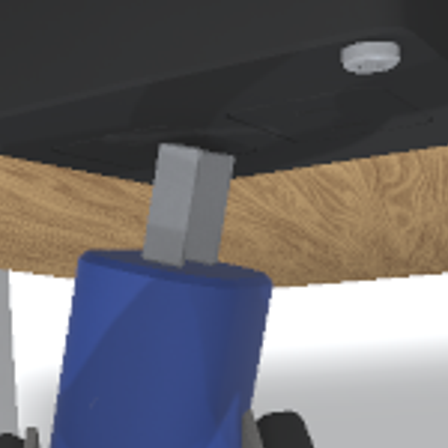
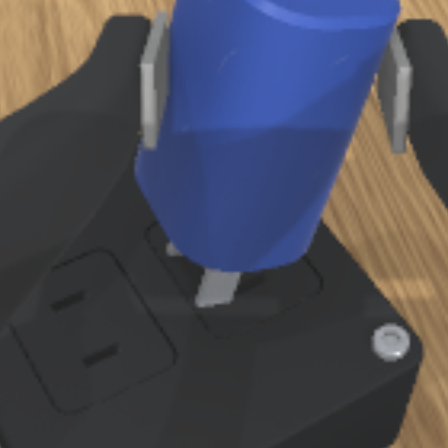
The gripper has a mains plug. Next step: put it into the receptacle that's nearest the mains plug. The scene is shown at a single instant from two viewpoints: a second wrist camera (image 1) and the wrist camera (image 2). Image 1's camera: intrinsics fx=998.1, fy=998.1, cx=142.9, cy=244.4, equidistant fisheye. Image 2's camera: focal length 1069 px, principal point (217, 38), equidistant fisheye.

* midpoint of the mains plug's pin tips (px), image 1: (198, 149)
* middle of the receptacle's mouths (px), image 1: (157, 149)
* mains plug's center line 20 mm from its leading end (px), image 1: (177, 278)
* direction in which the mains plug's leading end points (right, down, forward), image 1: [0.16, -0.98, -0.08]
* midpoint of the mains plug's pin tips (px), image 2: (197, 277)
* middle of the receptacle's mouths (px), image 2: (232, 258)
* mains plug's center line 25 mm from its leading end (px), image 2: (231, 172)
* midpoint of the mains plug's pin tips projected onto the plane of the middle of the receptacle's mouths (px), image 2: (197, 281)
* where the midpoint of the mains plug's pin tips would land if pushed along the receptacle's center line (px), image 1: (198, 140)
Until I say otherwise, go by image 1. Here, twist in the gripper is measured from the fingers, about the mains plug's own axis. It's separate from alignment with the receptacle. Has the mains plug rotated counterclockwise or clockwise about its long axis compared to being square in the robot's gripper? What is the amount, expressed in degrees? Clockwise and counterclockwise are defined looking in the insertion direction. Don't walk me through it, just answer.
28° counterclockwise
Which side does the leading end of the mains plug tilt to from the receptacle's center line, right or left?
right
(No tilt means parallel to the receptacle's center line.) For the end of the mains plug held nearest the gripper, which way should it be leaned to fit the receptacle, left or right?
right
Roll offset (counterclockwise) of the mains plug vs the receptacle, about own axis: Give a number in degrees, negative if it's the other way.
-6
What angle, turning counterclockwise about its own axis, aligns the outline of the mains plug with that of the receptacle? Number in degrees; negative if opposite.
+6
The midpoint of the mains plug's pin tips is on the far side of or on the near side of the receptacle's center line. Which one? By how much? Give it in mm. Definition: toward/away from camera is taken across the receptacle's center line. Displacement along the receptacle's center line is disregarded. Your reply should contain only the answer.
4.9 mm to the near side
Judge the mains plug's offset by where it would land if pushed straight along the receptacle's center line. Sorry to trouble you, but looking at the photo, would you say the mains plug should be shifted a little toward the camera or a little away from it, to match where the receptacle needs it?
away
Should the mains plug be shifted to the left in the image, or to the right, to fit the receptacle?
It should be shifted to the left.
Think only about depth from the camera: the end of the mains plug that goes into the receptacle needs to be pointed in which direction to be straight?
Away from the camera
